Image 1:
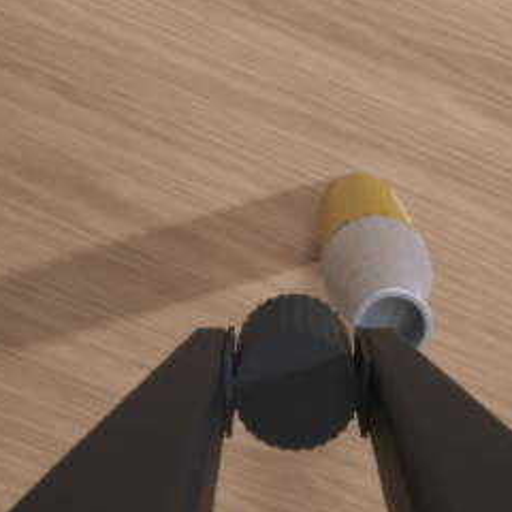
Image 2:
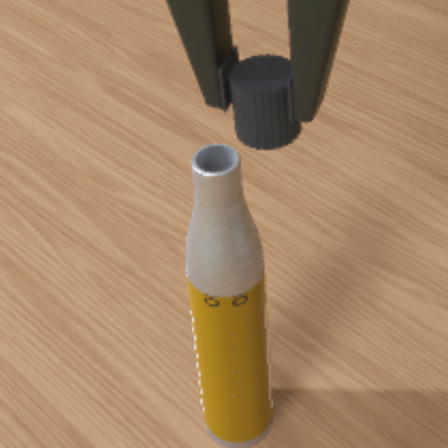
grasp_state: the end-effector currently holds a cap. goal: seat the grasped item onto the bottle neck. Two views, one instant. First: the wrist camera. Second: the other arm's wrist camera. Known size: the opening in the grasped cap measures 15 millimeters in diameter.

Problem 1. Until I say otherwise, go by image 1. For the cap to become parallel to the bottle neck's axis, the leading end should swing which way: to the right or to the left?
Right
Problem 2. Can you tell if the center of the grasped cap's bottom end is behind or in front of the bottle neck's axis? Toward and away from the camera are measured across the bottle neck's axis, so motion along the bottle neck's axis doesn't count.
In front
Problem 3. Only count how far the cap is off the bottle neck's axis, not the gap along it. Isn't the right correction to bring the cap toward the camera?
No
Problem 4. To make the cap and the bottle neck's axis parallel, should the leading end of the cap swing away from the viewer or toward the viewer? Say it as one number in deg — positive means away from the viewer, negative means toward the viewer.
+2
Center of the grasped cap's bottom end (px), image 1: (293, 346)
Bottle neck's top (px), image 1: (392, 327)
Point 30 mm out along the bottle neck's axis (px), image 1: (411, 389)
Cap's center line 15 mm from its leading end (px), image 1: (295, 382)
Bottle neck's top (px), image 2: (215, 158)
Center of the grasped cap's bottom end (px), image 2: (268, 129)
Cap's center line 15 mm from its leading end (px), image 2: (264, 84)
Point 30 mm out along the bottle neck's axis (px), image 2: (208, 76)
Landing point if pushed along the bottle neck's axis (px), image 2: (270, 175)
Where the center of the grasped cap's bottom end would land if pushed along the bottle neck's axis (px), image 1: (295, 316)
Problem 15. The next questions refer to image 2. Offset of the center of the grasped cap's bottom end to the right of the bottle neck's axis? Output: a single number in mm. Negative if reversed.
+15.7
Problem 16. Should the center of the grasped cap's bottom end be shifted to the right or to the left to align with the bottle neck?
Left
